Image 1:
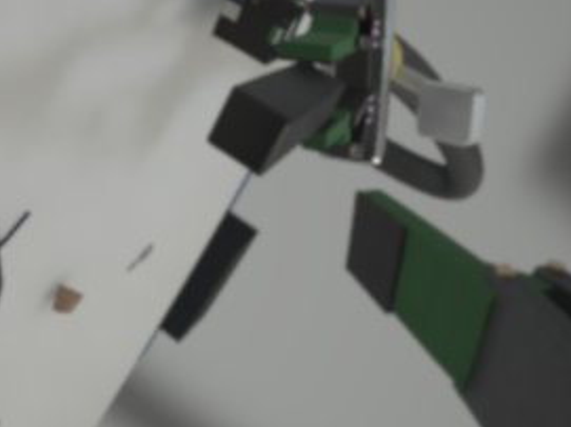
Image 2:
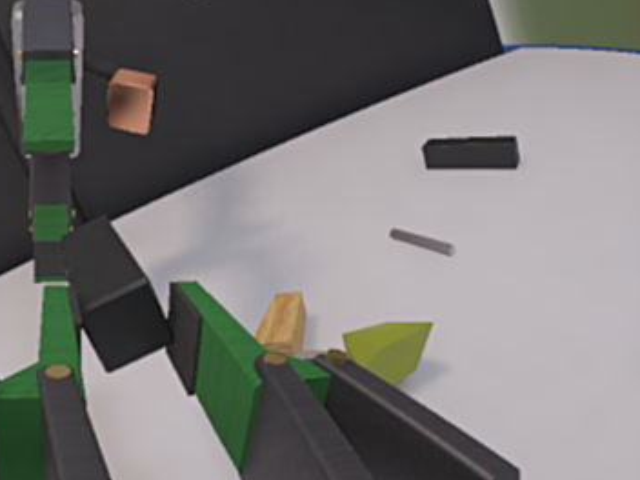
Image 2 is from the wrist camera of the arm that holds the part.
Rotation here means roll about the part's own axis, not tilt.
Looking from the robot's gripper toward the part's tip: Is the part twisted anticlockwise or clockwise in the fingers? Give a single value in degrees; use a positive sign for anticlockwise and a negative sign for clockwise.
25.4
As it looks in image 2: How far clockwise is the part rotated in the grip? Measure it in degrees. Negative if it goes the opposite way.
-25.4
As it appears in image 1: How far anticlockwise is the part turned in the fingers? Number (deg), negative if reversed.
-25.4
